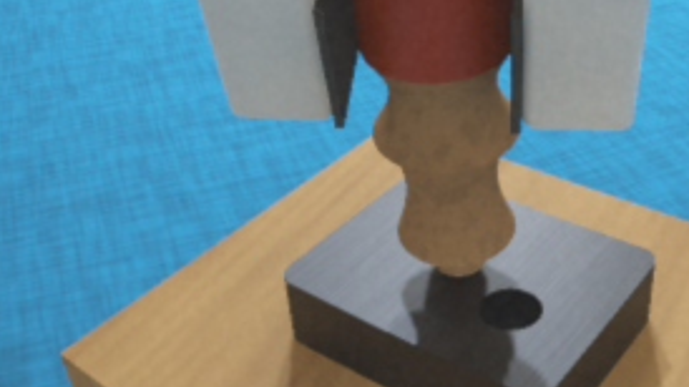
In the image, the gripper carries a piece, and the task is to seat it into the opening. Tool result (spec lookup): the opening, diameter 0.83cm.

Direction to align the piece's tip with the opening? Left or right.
right

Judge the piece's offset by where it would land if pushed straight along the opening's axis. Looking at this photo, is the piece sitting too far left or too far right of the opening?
It's sitting too far left.

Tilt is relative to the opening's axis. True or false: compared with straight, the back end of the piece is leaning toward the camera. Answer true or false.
true

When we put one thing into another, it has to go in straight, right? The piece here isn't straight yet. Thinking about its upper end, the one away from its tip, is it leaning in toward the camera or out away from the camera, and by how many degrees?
In toward the camera, 6 degrees.

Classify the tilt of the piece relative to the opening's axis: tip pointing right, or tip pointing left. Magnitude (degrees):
3° right

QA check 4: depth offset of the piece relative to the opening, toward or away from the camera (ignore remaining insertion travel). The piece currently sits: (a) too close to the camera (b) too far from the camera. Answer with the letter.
b

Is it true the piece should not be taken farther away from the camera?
Yes
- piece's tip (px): x=459, y=256
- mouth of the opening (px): x=510, y=308
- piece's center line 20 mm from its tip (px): x=447, y=139
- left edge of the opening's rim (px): x=478, y=309
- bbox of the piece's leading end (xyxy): [430, 236, 488, 276]
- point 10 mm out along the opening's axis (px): x=511, y=248
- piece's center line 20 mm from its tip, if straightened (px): x=457, y=129
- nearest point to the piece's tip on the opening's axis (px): x=510, y=301
